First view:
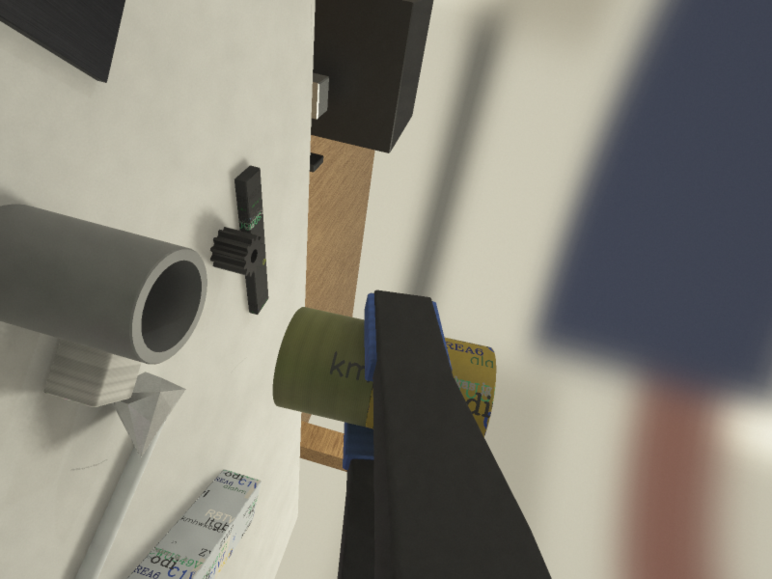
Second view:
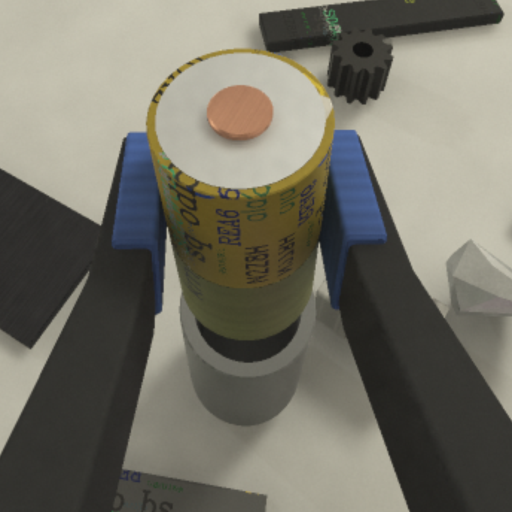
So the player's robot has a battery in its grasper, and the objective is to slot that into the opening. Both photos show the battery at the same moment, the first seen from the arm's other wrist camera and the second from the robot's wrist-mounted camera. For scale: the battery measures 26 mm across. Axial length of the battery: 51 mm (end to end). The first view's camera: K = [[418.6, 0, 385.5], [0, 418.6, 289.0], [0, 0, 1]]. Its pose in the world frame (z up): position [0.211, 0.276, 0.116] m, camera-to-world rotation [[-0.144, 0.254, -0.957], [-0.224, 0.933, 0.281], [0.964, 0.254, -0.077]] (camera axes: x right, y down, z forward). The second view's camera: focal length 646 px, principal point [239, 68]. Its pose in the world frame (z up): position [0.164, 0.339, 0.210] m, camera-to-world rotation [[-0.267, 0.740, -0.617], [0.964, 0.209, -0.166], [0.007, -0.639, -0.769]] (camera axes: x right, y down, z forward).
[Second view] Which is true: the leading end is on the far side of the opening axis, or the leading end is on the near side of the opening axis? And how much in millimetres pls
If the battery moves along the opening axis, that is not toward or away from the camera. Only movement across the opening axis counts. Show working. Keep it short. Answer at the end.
The second view: leading end at [246, 272], opening at [247, 305]
The first view: leading end at [291, 355], opening at [174, 306]
Let g be the gap along the axis, d the offset away from the second view's camera, and s the offset to the right in the second view
s ≈ -0.5 mm
In the second view it looks 5.9 mm out along the axis: 0.34 g + 0.94 d = 5.9
In the first view it looks 29.7 mm out along the axis: 0.87 g + 0.38 d + 0.31 s = 29.7
Solving: g = 37.5 mm, d = -7.3 mm
Final answer: Near side, 7.3 mm
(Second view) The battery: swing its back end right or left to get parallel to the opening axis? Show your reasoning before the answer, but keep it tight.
Leading end at [246, 272]
50 mm back along its center line: [240, 114]
If it were straight, that would be at [252, 126]
The difference has a component of 13.1 px left
At about 7.32 px/mm, that's 13.1 / 7.32 = 1.8 mm
Its back end leans asin(1.8 / 50) = 2° that way, so its leading end points right
Final answer: Right
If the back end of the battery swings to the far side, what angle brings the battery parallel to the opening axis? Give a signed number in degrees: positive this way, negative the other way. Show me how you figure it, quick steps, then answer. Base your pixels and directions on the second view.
If it were straight, the battery would be seen about 22° from end-on
It's seen about 24° from end-on
Its back end leans 24 - 22 = 2° to the far side, so its leading end points to the near side
Final answer: -2
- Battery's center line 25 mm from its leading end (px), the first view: [385, 376]
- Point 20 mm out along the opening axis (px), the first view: [241, 324]
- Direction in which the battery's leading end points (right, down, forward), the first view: [-0.98, -0.21, 0.06]
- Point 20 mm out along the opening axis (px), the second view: [249, 273]
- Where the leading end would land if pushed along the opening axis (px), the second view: [244, 335]
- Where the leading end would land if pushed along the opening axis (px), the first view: [157, 317]
